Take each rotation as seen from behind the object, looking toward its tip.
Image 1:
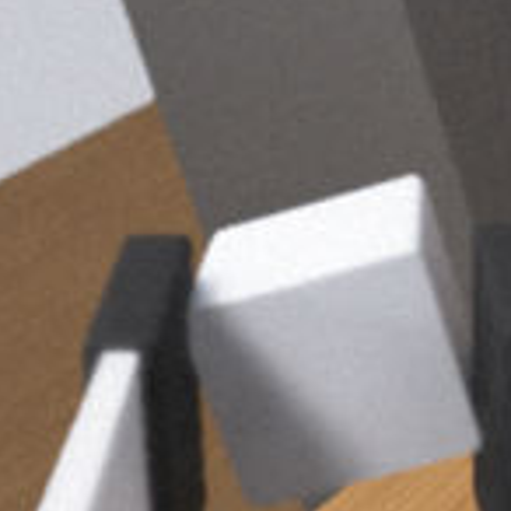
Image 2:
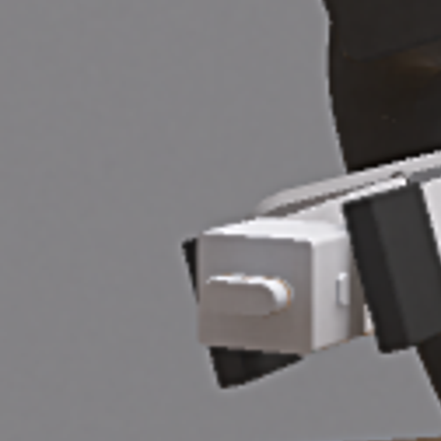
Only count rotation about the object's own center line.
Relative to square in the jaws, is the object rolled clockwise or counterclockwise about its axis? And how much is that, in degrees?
counterclockwise, 16°
